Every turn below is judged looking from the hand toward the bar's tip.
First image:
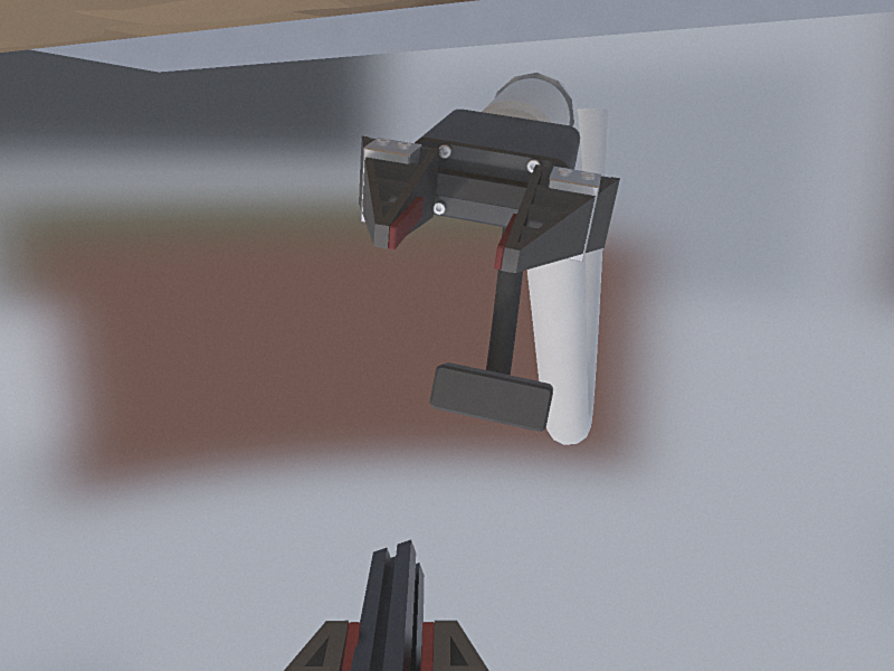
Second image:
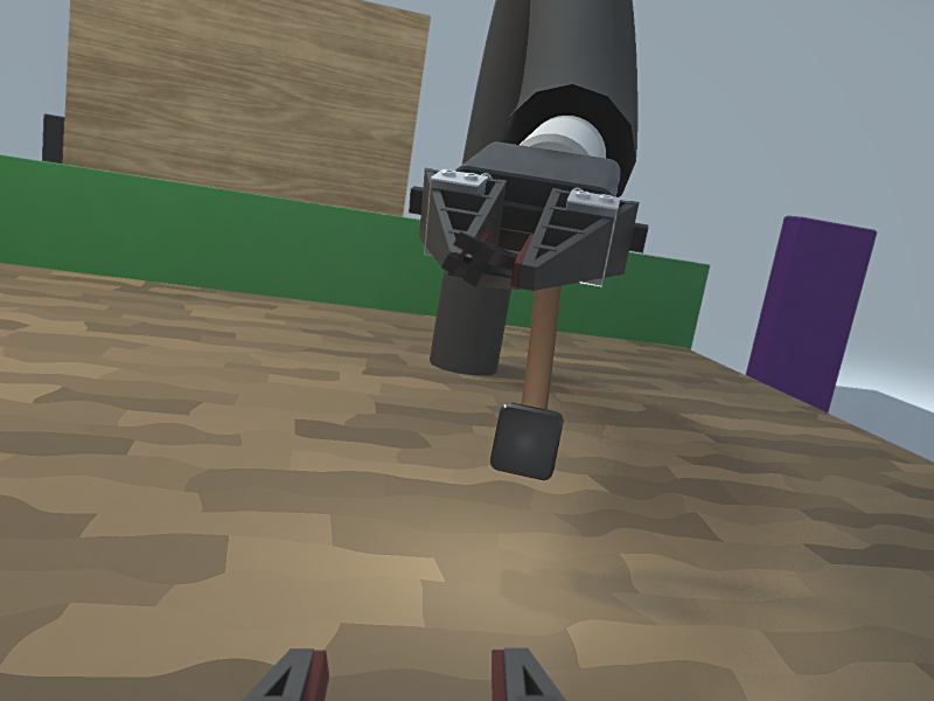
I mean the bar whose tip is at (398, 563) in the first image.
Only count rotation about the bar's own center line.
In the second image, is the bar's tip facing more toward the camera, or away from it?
Toward

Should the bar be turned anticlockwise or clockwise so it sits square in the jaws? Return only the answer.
Clockwise
